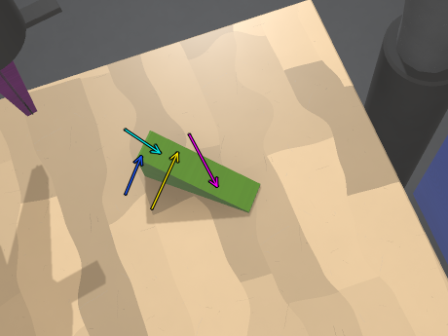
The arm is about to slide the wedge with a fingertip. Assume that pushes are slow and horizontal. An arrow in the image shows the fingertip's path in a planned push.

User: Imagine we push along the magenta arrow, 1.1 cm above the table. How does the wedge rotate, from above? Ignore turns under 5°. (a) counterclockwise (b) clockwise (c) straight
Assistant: b

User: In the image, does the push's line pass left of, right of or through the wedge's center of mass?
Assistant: Right of it

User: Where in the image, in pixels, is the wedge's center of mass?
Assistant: (185, 169)

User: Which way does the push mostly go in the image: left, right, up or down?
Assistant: down

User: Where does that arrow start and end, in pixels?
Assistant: From (189, 134) to (217, 186)
